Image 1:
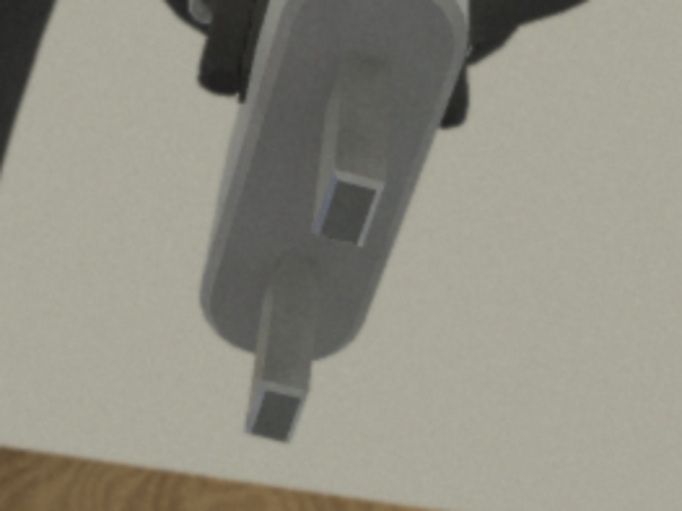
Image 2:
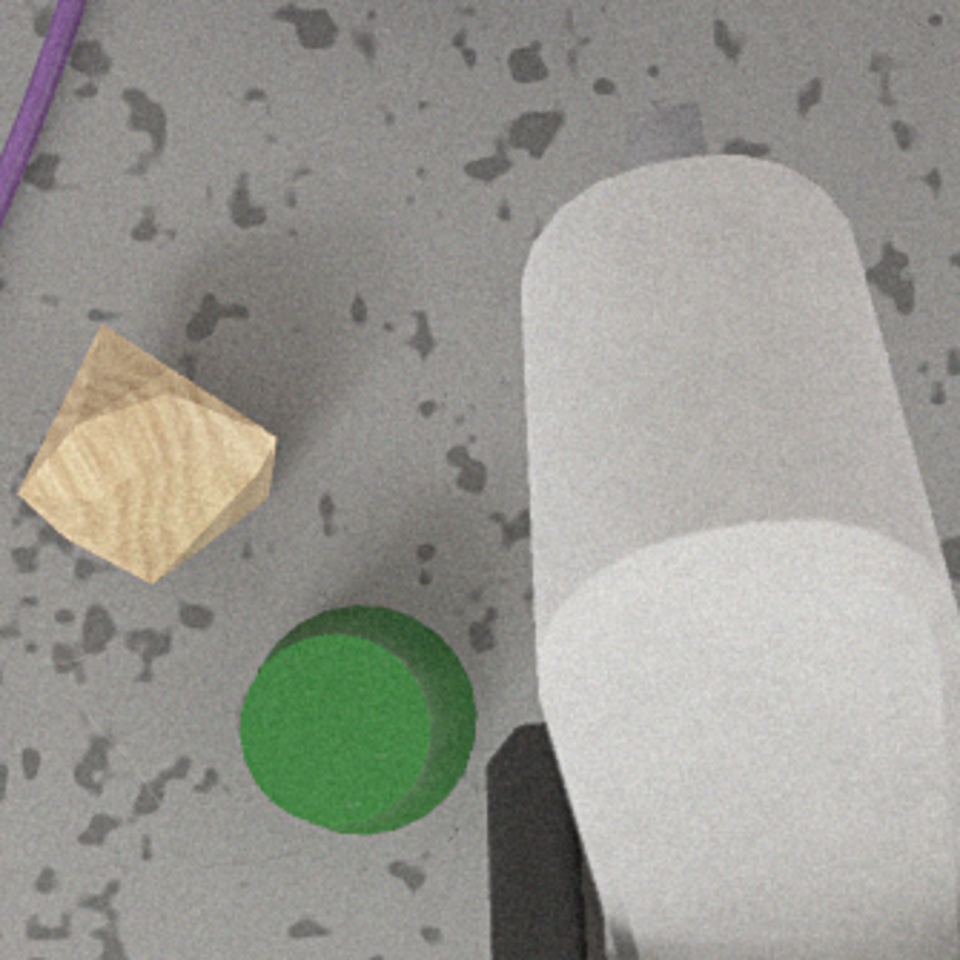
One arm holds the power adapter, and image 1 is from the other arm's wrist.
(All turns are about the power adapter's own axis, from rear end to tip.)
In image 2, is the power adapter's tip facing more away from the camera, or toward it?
Away
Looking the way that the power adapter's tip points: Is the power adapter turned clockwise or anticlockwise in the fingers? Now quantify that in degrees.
7° anticlockwise
